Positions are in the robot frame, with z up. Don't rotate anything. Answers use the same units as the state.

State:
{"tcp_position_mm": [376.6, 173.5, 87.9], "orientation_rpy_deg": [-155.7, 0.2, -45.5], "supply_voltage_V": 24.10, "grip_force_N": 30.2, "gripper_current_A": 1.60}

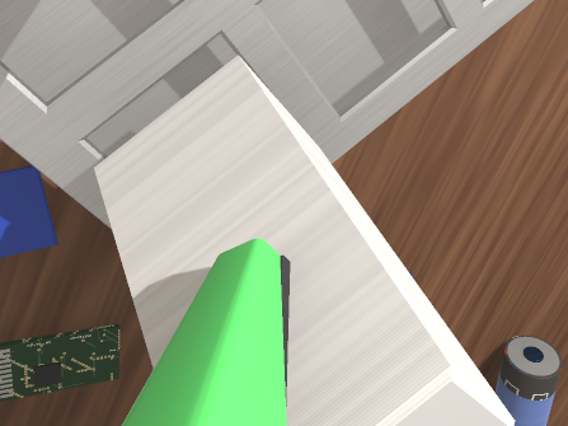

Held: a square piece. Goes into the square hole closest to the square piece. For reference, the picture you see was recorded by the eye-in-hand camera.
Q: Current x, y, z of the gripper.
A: [376.6, 173.5, 87.9]

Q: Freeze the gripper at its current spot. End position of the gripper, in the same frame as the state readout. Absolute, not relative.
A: [376.6, 173.5, 87.9]

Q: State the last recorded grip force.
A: 30.2 N
